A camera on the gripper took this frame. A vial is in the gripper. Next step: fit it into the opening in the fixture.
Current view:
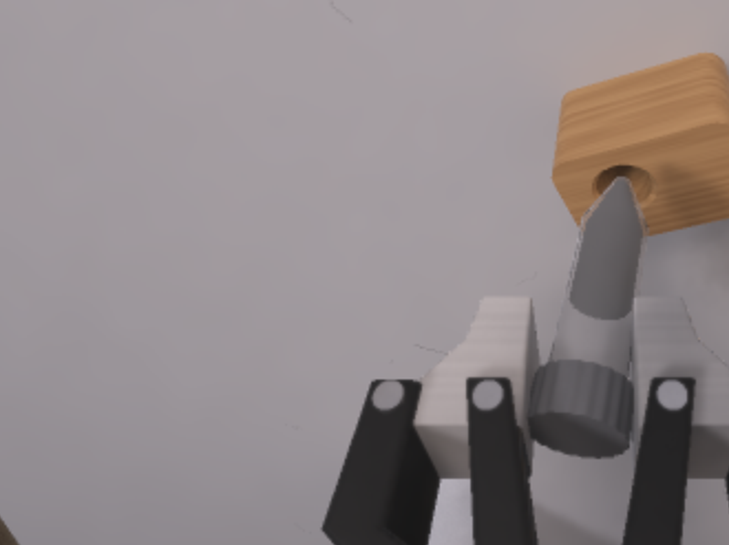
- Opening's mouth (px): [624, 189]
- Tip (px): [623, 181]
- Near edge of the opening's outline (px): [624, 168]
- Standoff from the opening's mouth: 16 mm
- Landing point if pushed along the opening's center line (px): [623, 136]

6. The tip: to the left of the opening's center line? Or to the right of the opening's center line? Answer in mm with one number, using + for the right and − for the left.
0

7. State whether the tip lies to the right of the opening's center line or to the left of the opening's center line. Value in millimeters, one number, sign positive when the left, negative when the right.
0

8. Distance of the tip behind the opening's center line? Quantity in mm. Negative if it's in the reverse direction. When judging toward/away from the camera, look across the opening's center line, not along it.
-18

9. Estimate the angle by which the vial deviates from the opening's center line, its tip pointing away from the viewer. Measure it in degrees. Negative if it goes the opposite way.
-5
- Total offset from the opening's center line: 18 mm
